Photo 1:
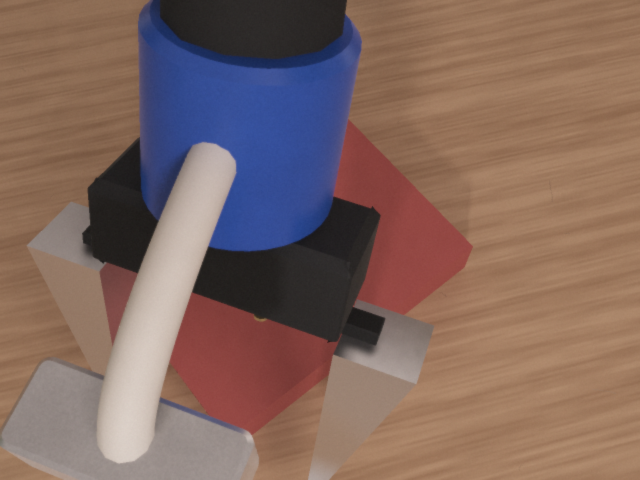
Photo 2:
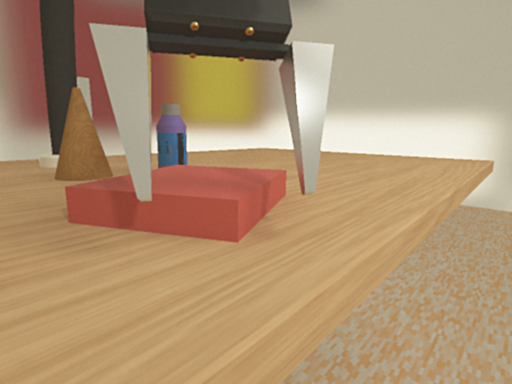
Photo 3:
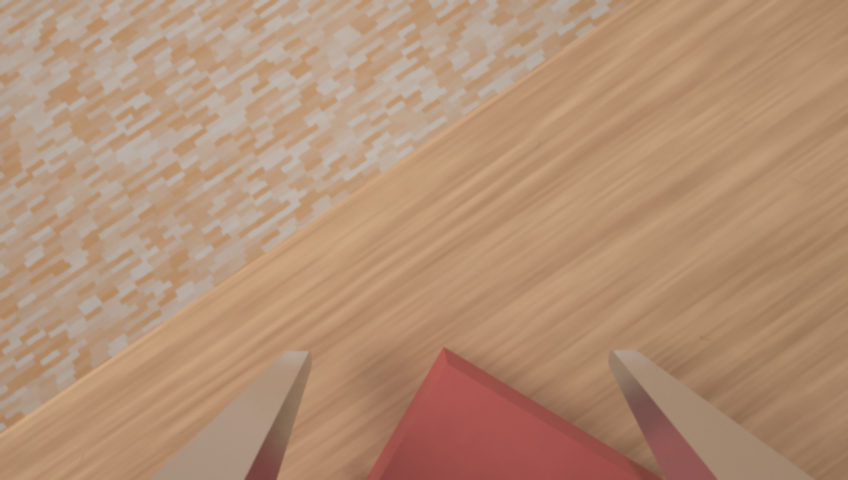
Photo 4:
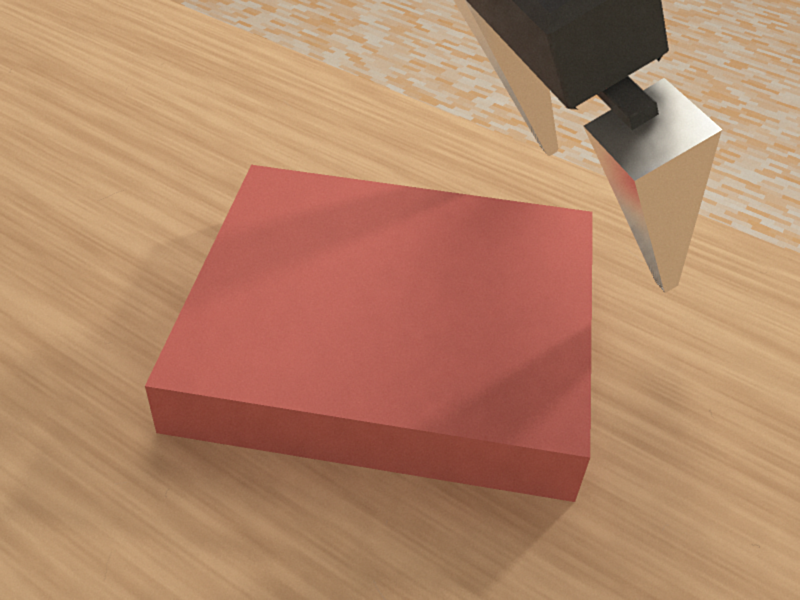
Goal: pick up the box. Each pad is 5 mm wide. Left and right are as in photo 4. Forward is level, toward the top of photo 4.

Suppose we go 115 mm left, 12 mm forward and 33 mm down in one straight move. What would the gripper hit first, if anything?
The box
